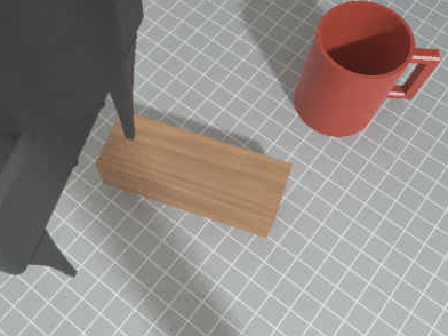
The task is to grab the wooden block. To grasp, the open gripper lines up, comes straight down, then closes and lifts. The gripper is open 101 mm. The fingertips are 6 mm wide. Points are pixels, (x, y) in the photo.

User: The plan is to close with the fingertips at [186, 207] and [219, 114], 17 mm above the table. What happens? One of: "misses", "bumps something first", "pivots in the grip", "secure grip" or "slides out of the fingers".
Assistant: secure grip
